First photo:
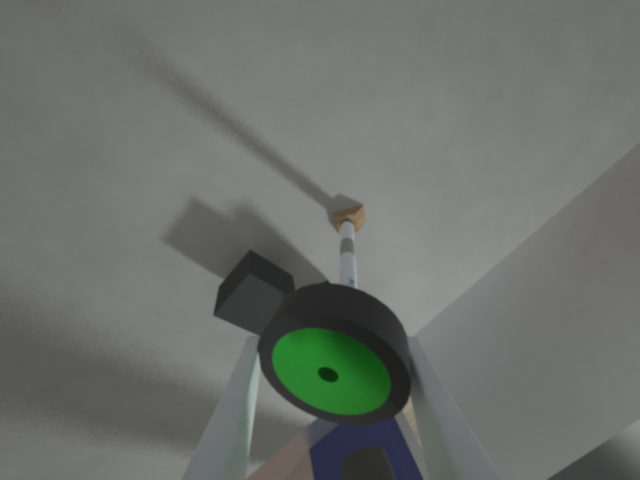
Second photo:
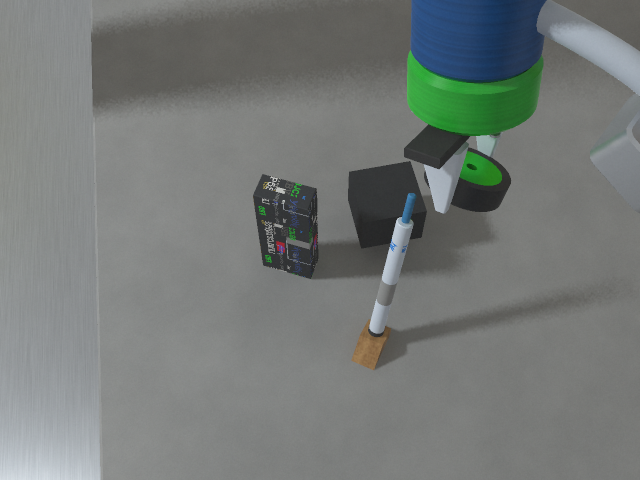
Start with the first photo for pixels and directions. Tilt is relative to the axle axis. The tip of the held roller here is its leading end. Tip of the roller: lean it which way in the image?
Left
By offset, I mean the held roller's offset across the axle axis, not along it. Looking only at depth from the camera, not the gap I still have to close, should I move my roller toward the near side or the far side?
Toward the far side.
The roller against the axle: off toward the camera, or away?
toward the camera
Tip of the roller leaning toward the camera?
No
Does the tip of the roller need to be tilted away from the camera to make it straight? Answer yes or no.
no
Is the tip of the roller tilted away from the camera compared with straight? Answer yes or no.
yes
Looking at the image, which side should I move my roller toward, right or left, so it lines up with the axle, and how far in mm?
Right, 4.1 mm
